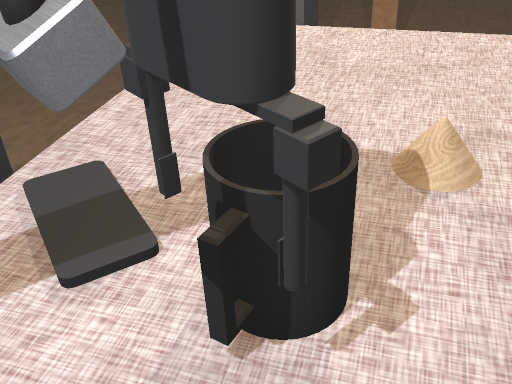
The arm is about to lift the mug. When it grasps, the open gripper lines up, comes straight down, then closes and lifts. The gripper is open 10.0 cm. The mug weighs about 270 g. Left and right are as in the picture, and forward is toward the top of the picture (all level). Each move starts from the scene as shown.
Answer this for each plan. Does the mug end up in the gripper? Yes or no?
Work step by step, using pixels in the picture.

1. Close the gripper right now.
Open fingertips: (173, 195) and (287, 280)
Their height above the table: 7.1 cm
Way in: clear.
The fingers overlap it by 3.3 cm from their tips.
Width at the pads: 4.1 cm
Once gripped, the pads press on it head-on.
Weight: about 270 g
Center of mass: (276, 241), 3.5 cm horizontally from the middle of where it's gripped
The pads can hold that.
Answer: Yes

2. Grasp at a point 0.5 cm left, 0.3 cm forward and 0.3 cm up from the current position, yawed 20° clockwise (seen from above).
Open fingertips: (191, 180) and (247, 285)
Their height above the table: 7.4 cm
Way in: clear.
The fingers overlap it by 3.0 cm from their tips.
Width at the pads: 4.8 cm
Once gripped, the pads press on it head-on.
Weight: about 270 g
Center of mass: (276, 241), 3.7 cm horizontally from the middle of where it's gripped
The pads can hold that.
Answer: Yes

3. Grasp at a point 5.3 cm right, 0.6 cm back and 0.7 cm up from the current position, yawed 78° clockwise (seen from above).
Open fingertips: (266, 280) and (368, 183)
Their height above the table: 7.8 cm
Way in: clear.
The fingers overlap it by 2.6 cm from their tips.
They meet a corner or a slope.
That's too steep for friction to hold.
Answer: No

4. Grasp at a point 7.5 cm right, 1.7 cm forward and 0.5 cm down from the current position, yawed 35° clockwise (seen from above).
Open fingertips: (337, 172) and (383, 277)
Their height above the table: 6.6 cm
Way in: clear.
The fingers overlap it by 3.8 cm from their tips.
They only catch its edge, so the first finger pushes it aside.
Answer: No

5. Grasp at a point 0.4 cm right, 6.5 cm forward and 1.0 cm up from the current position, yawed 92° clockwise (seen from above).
Open fingertips: (166, 186) and (293, 133)
Their height above the table: 8.0 cm
Way in: clear.
The fingers overlap it by 2.4 cm from their tips.
They meet a corner or a slope.
That's too steep for friction to hold.
Answer: No

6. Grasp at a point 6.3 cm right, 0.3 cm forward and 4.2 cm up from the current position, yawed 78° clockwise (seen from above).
Open fingertips: (287, 207) and (388, 122)
Their height above the table: 11.3 cm
Way in: clear.
Between the pads: nothing. They close 0.9 cm short of it.
Answer: No
